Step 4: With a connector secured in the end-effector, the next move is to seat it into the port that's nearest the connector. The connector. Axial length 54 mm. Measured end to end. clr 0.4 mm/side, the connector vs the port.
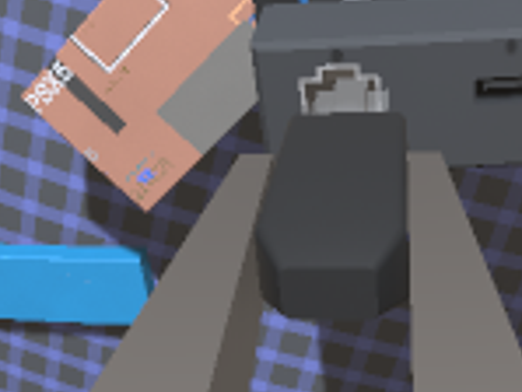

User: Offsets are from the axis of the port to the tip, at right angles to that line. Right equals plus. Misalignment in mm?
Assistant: 2.3 mm

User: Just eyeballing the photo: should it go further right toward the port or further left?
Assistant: It should go further left.

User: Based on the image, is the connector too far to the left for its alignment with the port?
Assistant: No

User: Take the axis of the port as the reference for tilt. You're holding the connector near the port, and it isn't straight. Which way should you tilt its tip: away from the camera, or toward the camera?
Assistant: toward

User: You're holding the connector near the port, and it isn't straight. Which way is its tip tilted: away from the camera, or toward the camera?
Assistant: away

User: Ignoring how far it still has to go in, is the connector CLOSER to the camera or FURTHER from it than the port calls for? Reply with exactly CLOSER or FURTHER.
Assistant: CLOSER
